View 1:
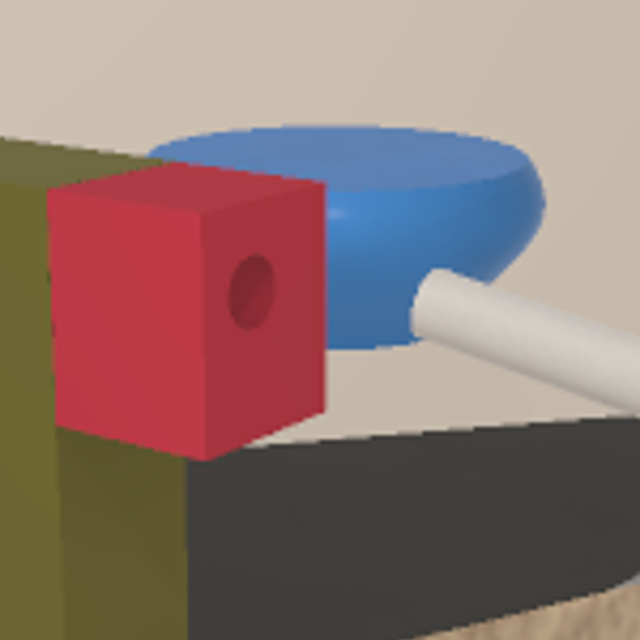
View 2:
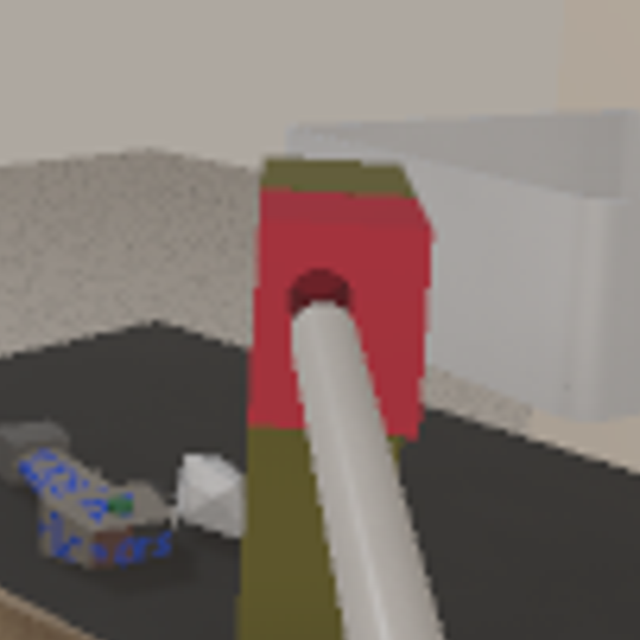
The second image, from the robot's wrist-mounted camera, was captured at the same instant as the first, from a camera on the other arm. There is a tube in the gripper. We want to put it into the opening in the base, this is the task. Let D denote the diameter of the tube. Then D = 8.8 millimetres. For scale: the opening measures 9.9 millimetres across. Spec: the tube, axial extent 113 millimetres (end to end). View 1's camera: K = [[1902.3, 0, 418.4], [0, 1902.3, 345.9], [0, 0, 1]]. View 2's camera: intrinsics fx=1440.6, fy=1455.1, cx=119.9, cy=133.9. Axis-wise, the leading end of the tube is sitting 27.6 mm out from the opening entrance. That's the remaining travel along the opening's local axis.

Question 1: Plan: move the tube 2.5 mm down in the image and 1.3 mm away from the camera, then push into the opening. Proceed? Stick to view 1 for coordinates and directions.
No. Swing the tube's back end 9 degrees up in the image and 8 degrees toward the camera, pivoting on its tip. Then make that move, and push it straight in.
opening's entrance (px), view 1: (252, 292)
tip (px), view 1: (429, 302)
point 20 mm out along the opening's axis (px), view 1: (379, 315)
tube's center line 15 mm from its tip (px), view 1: (539, 342)
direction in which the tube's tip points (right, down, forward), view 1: [-0.86, -0.32, 0.39]
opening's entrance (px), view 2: (320, 301)
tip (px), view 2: (322, 333)
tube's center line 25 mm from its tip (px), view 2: (346, 432)
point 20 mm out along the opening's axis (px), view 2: (324, 338)
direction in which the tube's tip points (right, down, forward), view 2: [0.02, -0.33, 0.94]
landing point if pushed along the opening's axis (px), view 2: (317, 283)
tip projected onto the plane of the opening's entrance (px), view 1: (249, 272)

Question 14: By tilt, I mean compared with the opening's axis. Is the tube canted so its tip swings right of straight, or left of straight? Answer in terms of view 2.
Left

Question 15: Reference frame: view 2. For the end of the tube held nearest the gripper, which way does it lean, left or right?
right
